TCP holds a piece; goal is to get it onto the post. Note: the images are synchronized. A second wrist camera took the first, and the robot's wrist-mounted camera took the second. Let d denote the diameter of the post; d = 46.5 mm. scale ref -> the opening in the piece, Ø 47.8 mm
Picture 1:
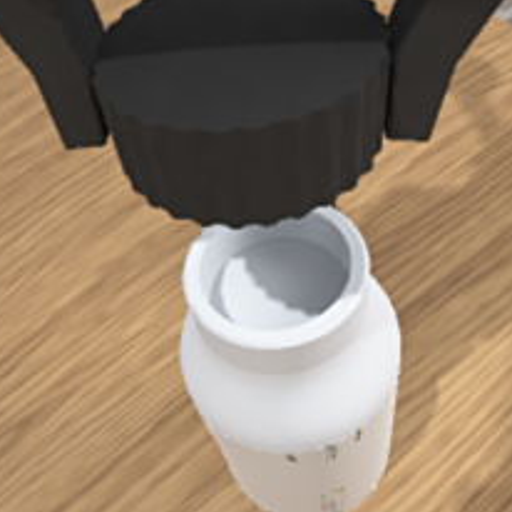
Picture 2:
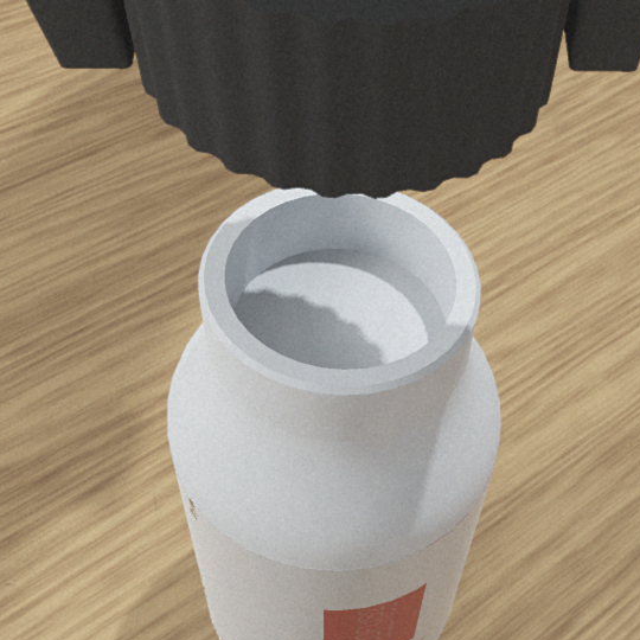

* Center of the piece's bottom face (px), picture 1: x=250, y=128
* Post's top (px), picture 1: x=274, y=263
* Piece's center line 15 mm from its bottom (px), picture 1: x=242, y=67
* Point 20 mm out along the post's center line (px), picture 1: x=264, y=211
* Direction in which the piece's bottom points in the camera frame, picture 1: [0.02, 0.44, 0.90]
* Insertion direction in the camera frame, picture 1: [0.05, 0.42, 0.91]
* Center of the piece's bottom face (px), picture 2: x=350, y=48
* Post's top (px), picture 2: x=342, y=276
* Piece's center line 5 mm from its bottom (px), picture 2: x=350, y=13
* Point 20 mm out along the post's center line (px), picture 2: x=345, y=185
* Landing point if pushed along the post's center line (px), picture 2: x=342, y=281
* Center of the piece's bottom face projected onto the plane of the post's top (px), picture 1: x=274, y=260

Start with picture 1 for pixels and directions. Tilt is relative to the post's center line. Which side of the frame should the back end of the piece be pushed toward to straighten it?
Left

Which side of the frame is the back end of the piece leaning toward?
Right

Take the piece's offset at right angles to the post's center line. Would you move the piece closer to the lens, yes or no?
Yes

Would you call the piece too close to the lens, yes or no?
No

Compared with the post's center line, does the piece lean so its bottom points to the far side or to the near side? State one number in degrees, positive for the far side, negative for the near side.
-1

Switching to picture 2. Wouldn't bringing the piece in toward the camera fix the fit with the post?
No
